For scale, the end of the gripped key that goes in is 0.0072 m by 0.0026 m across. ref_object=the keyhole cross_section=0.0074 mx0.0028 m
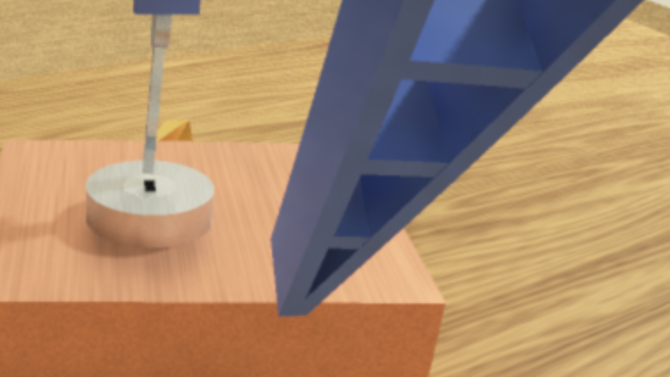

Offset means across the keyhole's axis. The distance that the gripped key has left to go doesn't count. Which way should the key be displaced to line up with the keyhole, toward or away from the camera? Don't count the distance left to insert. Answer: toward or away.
toward

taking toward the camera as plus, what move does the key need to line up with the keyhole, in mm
+3 mm

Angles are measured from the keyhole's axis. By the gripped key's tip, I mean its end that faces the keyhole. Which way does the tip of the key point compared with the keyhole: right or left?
Left

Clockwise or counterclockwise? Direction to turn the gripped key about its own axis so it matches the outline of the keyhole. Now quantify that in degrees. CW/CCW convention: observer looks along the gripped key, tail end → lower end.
Can't tell exactly from this view: somewhere between 14 degrees clockwise and 15 degrees counterclockwise. I'd look again from closer, or from another side.

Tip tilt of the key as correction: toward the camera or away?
As correction, the tip should be tilted 15° away from the camera.

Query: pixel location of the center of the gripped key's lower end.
[147, 173]

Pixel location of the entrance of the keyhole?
[149, 186]

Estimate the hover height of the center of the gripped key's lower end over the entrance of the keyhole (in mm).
2

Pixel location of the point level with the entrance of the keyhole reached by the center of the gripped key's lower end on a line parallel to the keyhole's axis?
[147, 180]
